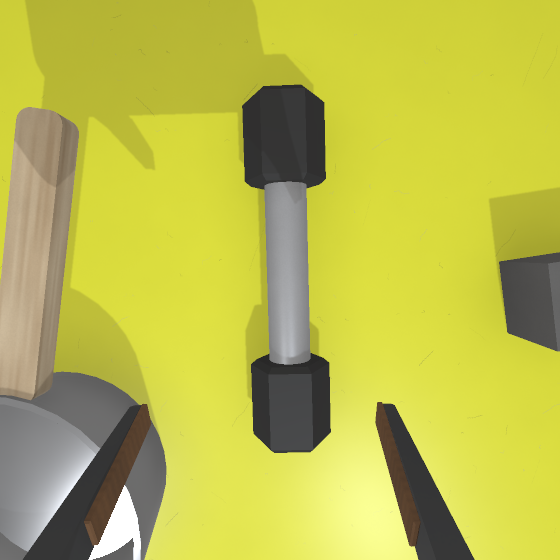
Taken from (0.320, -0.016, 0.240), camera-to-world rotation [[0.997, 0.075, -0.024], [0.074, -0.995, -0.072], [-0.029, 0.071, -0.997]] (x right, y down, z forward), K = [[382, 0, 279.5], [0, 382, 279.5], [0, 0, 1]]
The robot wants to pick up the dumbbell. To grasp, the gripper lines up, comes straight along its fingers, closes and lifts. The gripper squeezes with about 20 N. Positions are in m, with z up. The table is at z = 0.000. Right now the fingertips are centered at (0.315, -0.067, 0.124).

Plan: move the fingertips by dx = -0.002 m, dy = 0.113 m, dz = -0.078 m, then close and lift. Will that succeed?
No

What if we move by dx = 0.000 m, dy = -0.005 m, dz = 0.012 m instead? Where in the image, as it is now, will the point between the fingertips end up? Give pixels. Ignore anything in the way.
(257, 446)

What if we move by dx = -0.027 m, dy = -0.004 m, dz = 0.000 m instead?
(175, 418)

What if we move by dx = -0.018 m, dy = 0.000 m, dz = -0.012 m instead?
(213, 394)

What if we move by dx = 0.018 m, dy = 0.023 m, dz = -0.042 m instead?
(315, 321)

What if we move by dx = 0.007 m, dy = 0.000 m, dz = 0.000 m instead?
(285, 414)

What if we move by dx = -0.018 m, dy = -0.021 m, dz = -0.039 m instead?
(222, 420)

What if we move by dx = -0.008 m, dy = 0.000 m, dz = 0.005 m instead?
(234, 417)
